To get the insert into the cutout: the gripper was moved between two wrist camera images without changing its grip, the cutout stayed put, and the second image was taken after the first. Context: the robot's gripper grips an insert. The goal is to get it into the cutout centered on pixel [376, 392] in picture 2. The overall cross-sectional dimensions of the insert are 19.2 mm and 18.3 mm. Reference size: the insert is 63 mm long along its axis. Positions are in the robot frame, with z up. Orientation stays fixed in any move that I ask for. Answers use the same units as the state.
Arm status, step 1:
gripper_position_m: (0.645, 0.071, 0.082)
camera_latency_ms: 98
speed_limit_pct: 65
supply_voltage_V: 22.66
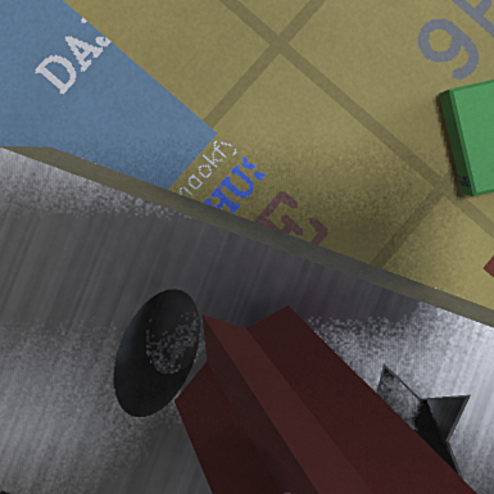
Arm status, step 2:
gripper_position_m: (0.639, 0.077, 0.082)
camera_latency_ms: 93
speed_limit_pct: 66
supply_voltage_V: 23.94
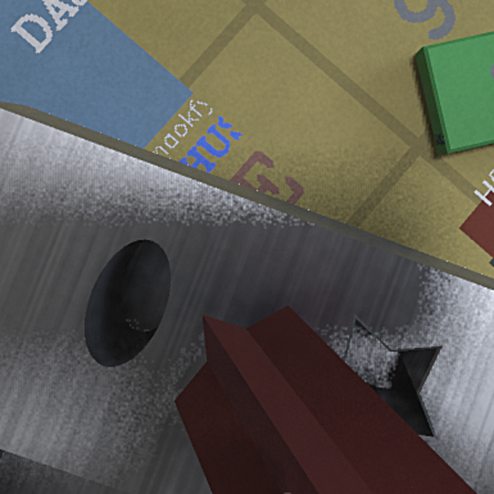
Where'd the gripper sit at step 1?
(0.645, 0.071, 0.082)
